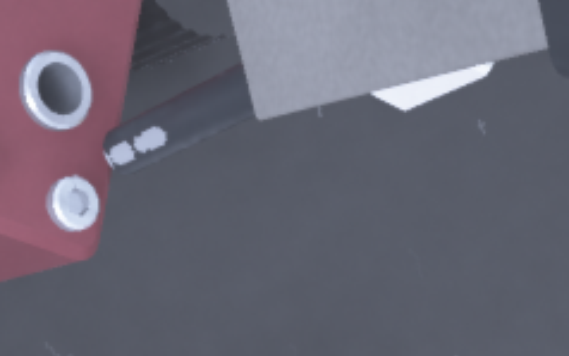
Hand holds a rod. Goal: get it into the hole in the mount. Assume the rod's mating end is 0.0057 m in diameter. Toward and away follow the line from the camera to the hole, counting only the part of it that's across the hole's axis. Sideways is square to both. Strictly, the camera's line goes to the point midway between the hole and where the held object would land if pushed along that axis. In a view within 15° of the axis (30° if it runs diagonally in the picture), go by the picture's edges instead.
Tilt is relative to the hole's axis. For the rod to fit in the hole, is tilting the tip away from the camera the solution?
Yes
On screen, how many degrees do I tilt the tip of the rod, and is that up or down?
4.4°, up
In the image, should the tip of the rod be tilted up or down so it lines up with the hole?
up
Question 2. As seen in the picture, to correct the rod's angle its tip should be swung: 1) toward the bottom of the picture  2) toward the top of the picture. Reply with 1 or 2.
2
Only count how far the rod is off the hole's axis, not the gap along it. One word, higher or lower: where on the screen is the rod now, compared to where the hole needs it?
lower
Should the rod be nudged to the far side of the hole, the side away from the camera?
No
